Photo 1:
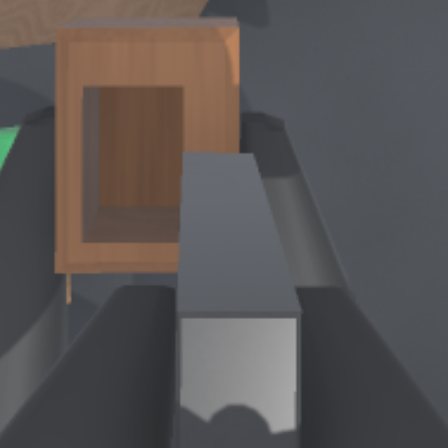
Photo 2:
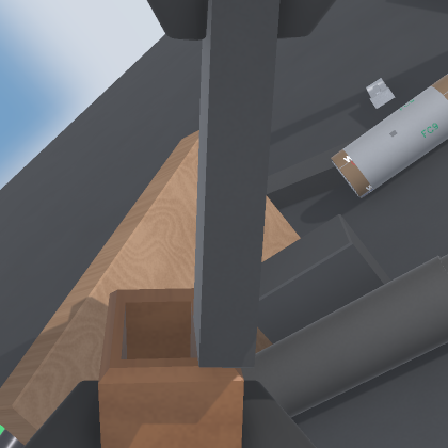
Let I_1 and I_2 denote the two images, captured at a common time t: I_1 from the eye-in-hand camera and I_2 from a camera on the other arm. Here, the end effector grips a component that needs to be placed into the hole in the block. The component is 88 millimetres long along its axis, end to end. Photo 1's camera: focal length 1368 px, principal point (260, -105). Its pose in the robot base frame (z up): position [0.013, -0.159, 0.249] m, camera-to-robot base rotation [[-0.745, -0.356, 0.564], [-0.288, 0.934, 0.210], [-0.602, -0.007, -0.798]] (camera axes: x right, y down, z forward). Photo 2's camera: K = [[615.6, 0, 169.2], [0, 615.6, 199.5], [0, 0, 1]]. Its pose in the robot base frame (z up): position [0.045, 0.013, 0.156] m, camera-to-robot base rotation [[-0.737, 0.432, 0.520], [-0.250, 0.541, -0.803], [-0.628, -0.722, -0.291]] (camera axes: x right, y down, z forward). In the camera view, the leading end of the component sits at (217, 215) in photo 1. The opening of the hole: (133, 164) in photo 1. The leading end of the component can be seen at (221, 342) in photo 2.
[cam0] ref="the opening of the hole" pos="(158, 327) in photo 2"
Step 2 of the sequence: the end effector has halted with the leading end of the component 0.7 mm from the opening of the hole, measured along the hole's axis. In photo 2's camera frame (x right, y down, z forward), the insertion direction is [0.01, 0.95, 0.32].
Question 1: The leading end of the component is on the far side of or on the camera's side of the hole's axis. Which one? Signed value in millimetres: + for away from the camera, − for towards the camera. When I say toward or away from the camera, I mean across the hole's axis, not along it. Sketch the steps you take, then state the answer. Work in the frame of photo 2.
Leading end at (221, 342), hole at (158, 327)
Gap along the axis ≈ 0.7 mm
Pushed straight in, it lands at (221, 345)
Its miss has a component of 17.0 px towards the camera
Scale that way ≈ 2.6 px/mm
Offset = 17.0 / 2.6 = 6.5 mm
Answer: -6.5
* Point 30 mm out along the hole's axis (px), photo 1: (117, 201)
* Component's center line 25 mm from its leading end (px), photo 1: (220, 253)
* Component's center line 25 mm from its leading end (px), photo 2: (227, 223)
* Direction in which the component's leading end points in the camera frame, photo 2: [-0.02, 0.95, 0.32]
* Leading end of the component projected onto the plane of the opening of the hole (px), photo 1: (217, 214)

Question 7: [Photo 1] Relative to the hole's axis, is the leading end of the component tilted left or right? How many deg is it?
1° left
